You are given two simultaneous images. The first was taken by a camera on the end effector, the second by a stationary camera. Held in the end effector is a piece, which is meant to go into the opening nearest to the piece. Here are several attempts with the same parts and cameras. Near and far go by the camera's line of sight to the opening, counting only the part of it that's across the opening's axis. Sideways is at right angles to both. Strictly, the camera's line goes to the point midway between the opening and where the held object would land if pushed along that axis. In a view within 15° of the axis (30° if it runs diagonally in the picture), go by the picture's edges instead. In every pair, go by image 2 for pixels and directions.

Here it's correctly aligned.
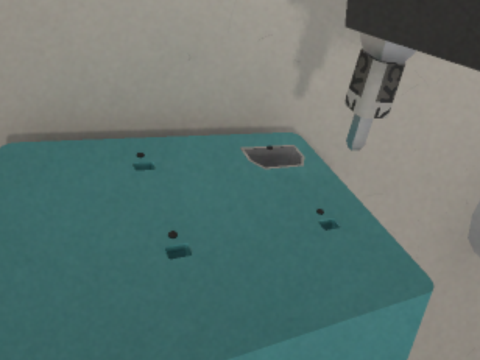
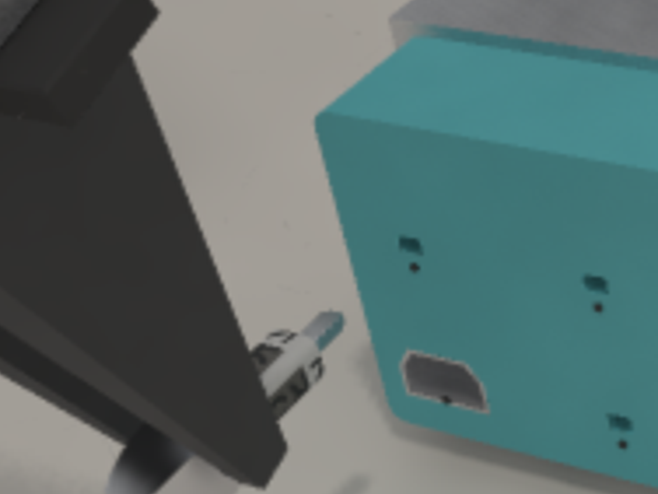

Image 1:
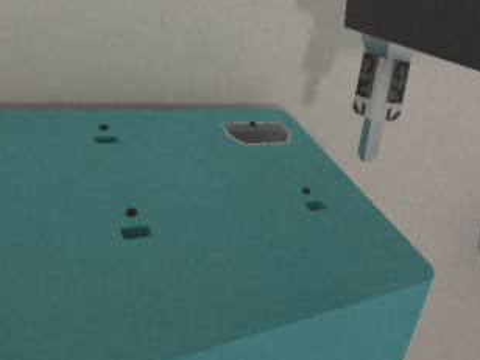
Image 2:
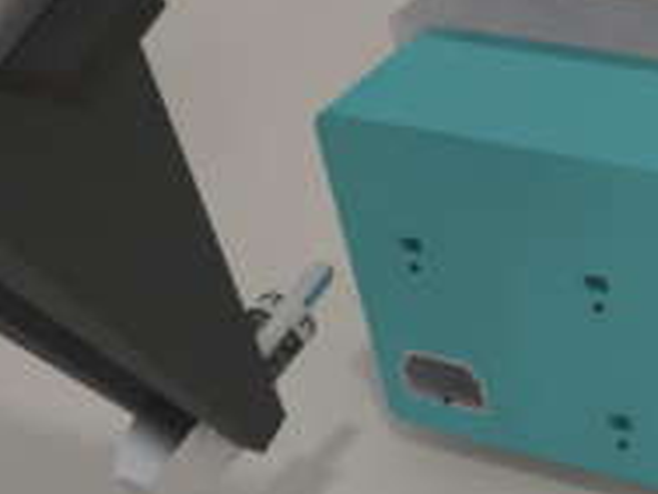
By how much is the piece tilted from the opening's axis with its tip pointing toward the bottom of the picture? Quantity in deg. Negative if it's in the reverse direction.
-7

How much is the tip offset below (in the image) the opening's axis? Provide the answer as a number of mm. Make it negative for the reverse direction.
-7.4
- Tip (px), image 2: (326, 267)

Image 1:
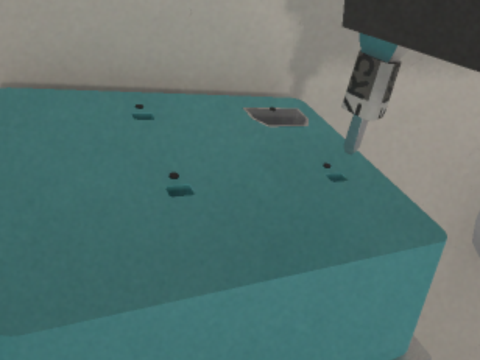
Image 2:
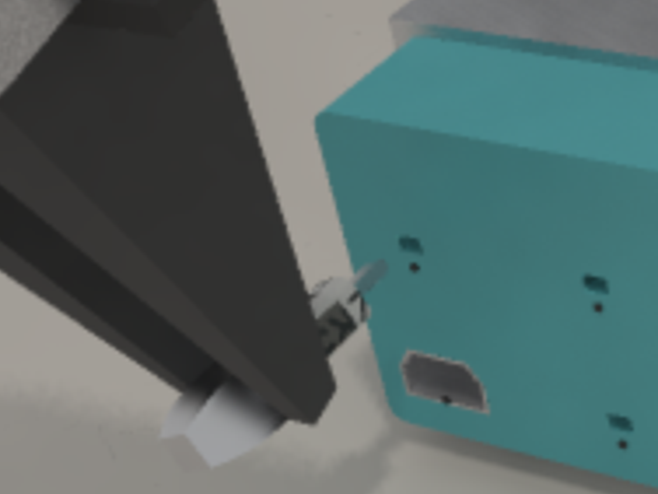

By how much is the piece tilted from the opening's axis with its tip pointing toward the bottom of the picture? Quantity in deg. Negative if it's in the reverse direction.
0

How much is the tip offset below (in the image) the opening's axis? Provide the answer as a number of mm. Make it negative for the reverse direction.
-1.2
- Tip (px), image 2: (381, 263)

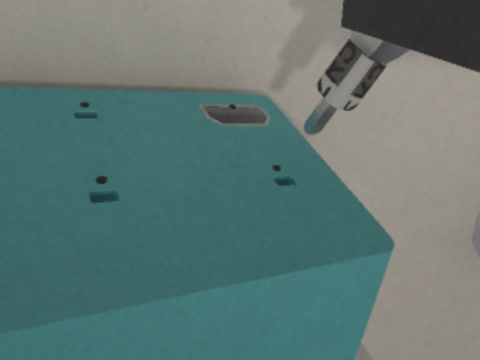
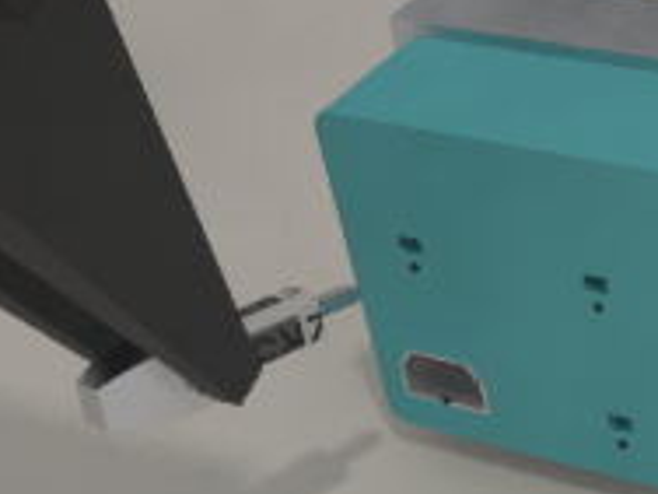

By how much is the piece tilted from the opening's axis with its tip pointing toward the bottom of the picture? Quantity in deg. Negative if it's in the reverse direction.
18
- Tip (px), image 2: (356, 291)

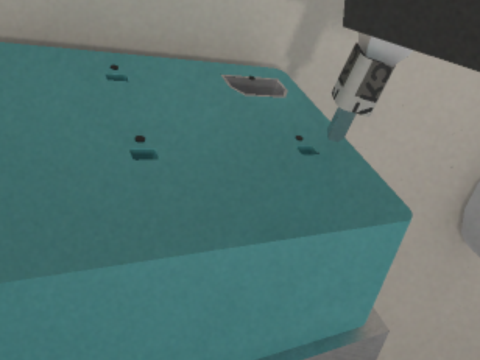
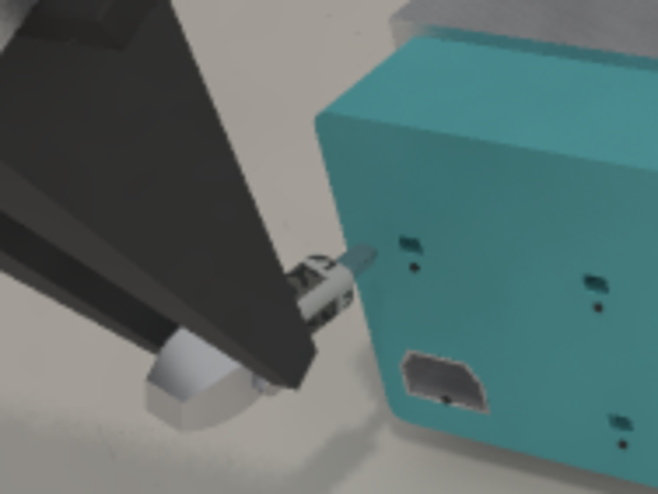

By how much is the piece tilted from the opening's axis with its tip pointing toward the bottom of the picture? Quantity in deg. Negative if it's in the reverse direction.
5

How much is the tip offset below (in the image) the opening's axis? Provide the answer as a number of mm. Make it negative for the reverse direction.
-4.3
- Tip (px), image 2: (370, 249)
